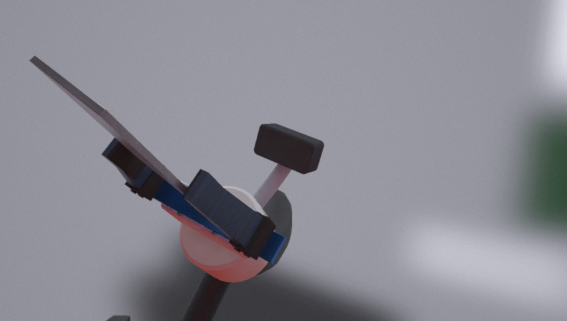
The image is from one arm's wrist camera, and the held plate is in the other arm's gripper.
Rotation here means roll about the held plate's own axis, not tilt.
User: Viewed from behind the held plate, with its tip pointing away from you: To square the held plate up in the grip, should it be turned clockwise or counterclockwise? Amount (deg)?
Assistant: 9 degrees clockwise
